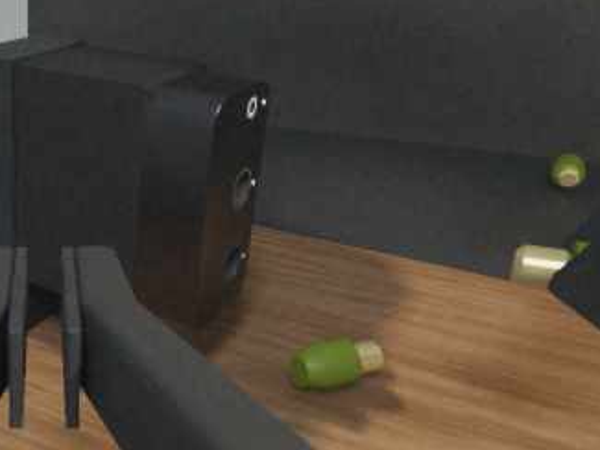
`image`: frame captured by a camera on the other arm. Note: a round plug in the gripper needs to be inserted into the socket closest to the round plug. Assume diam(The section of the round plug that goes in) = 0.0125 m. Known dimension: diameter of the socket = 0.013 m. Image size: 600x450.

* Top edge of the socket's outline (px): (246, 171)
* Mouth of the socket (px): (241, 189)
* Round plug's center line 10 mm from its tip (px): (553, 269)
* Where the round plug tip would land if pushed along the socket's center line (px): (243, 197)
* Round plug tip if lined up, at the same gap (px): (515, 255)
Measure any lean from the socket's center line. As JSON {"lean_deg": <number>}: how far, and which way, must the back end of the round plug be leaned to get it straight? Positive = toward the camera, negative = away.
{"lean_deg": 6}
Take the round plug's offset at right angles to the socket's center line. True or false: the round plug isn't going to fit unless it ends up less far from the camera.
True
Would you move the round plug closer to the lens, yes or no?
Yes
